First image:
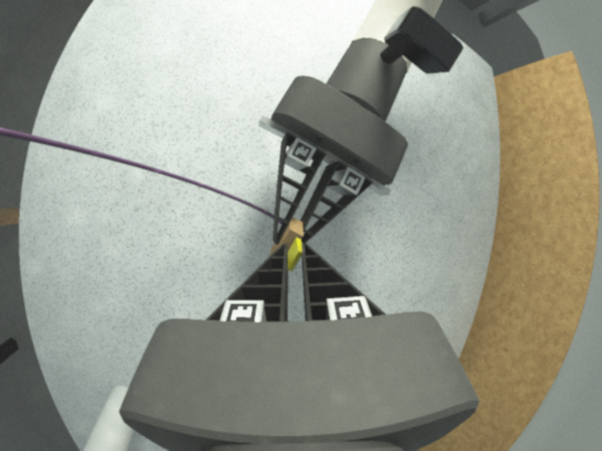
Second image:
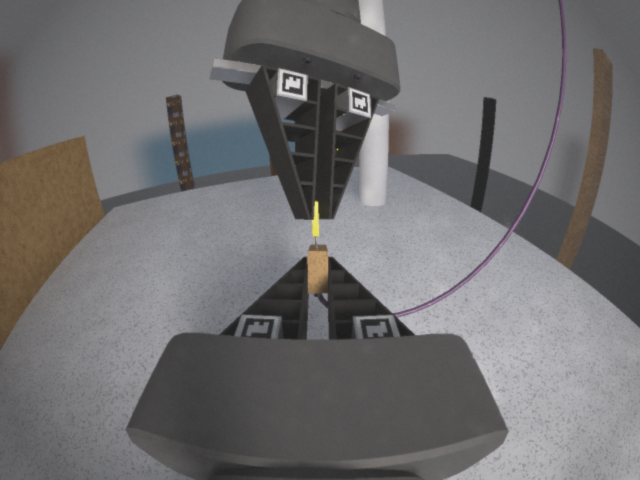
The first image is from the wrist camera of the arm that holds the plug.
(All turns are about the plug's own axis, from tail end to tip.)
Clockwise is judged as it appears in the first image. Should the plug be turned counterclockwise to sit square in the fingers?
yes
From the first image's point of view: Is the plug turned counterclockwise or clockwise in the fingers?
clockwise
